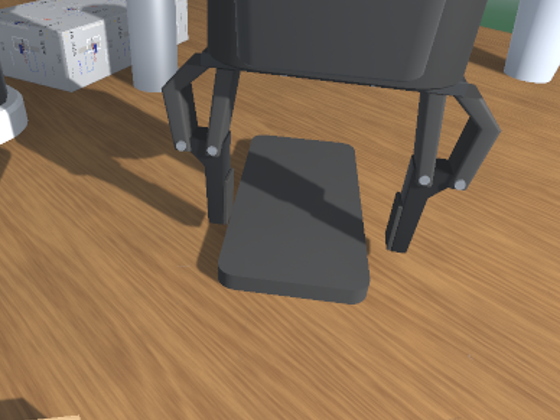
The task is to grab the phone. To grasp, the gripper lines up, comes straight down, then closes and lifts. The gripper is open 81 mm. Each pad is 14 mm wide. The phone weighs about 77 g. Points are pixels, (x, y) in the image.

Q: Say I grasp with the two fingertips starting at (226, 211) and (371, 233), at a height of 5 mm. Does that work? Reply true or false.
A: true
